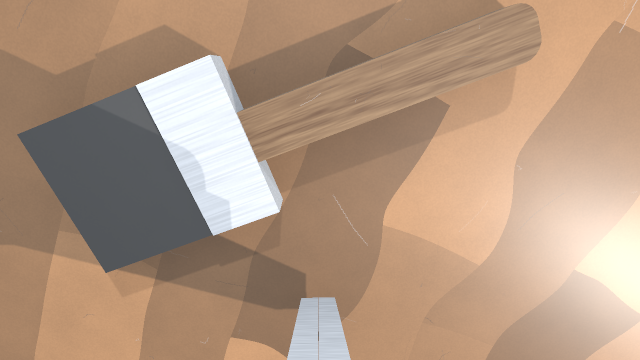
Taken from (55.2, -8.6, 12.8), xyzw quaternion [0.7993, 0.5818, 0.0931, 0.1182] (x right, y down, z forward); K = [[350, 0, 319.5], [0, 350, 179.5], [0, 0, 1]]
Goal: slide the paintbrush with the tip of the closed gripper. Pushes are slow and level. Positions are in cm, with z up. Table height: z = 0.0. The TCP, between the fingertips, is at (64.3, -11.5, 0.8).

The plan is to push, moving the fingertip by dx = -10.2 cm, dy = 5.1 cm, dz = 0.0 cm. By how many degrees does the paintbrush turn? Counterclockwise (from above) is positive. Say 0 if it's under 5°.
25

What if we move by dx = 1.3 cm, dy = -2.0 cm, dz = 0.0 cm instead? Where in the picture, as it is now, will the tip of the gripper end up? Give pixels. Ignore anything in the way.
(283, 350)

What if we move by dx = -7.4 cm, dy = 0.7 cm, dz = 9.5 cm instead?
(148, 333)

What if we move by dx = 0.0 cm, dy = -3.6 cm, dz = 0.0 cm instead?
(235, 337)
